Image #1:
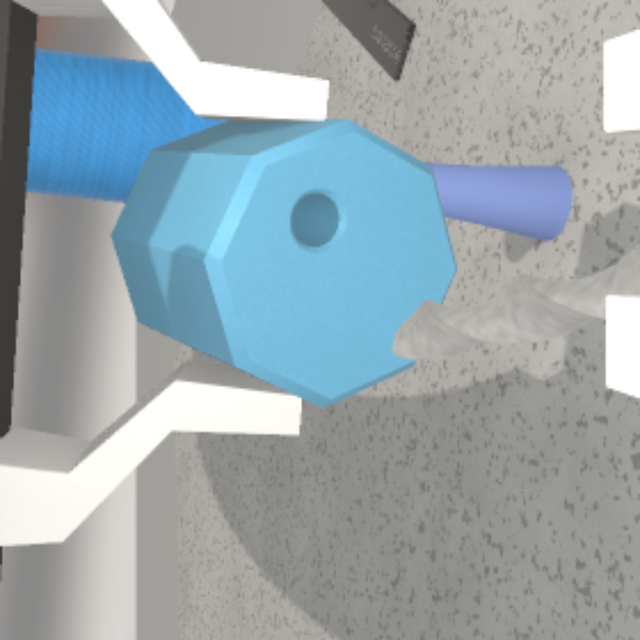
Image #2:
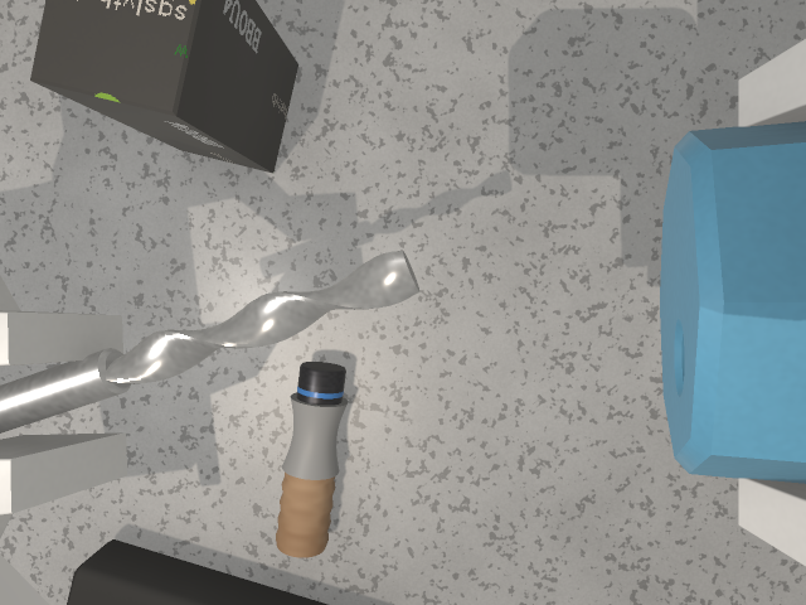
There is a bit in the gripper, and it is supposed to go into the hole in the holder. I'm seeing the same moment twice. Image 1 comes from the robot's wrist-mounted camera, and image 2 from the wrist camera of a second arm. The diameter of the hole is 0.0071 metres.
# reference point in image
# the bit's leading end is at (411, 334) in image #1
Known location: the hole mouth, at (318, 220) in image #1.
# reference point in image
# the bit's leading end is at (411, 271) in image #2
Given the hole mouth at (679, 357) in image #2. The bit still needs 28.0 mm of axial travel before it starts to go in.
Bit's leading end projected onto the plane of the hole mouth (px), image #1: (265, 290)
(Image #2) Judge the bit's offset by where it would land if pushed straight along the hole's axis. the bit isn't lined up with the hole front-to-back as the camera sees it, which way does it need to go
back, away from the camera
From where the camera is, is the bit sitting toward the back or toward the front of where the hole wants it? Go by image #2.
front
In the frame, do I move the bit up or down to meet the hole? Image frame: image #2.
down
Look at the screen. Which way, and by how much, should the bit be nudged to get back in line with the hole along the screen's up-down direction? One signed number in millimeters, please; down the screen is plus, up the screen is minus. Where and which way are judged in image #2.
+9 mm
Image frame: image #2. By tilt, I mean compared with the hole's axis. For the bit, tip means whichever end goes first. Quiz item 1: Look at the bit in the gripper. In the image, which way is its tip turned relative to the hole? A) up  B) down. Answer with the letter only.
A
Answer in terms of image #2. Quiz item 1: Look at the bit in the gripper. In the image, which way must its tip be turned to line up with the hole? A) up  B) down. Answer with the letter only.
B
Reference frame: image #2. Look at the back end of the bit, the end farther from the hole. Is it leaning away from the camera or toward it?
Toward it
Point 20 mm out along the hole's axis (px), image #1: (423, 237)
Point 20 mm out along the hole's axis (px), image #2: (493, 351)
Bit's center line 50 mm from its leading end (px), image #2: (41, 395)
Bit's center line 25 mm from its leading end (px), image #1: (576, 297)
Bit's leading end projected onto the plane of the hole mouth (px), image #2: (688, 266)
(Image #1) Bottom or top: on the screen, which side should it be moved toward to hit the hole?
top
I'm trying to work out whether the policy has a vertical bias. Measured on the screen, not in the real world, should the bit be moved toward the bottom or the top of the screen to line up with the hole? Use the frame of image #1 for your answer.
Top
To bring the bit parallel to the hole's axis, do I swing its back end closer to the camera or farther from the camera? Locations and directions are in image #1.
Farther
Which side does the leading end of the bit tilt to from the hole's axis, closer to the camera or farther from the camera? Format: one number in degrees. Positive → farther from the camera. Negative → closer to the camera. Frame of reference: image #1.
12.6
